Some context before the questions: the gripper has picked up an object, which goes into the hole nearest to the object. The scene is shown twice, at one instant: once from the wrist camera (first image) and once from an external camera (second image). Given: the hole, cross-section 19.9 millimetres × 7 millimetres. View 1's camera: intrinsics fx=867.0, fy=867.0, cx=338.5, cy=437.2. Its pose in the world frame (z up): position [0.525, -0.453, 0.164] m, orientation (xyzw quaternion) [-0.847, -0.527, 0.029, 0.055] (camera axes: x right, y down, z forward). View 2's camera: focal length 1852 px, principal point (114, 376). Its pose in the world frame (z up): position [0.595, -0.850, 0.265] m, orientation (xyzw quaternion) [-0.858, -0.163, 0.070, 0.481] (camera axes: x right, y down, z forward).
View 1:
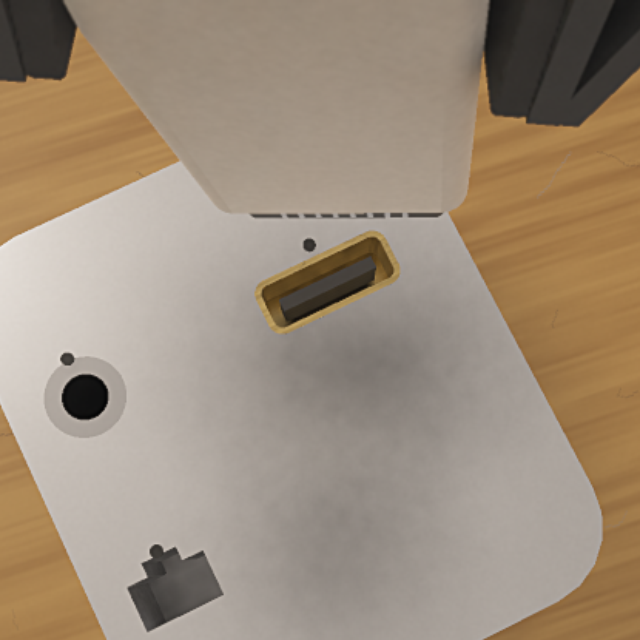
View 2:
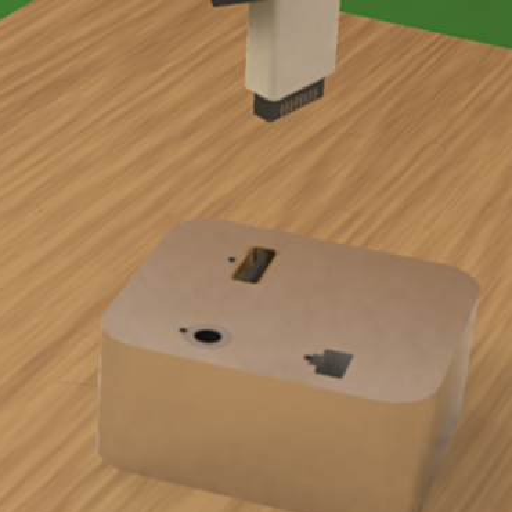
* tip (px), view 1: (346, 185)
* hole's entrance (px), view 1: (327, 281)
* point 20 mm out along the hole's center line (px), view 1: (327, 234)
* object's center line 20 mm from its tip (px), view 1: (319, 92)
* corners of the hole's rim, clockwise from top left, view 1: (258, 289), (376, 233), (397, 274), (278, 330)
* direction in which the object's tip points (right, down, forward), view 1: [0.11, 0.06, 0.99]
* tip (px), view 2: (288, 105)
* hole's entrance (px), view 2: (255, 265)
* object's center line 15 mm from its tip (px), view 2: (291, 51)
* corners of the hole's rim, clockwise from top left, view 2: (253, 246), (278, 251), (257, 284), (230, 279)
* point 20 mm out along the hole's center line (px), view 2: (261, 195)
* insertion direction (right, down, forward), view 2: [-0.04, 0.85, 0.53]
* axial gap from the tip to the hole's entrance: 46 mm
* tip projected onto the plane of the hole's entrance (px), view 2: (273, 269)
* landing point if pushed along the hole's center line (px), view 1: (341, 311)
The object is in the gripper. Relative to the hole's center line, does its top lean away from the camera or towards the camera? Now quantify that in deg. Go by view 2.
8 degrees towards
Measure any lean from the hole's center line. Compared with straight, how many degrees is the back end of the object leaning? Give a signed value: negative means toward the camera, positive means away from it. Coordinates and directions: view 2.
-8°
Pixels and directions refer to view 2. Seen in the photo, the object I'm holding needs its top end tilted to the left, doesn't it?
No
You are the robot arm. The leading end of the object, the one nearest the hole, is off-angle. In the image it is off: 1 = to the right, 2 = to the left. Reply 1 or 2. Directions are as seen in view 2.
1
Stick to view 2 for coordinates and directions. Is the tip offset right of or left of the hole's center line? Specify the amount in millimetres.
5 mm right
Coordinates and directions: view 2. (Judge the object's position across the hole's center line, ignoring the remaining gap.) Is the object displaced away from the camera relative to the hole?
No
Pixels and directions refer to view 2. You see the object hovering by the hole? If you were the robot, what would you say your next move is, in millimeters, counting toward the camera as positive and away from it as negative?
-1 mm
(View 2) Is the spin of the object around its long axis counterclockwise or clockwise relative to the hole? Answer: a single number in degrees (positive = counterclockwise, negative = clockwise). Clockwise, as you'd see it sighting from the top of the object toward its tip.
-28
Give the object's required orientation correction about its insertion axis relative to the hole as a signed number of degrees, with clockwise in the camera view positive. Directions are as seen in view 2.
-28°
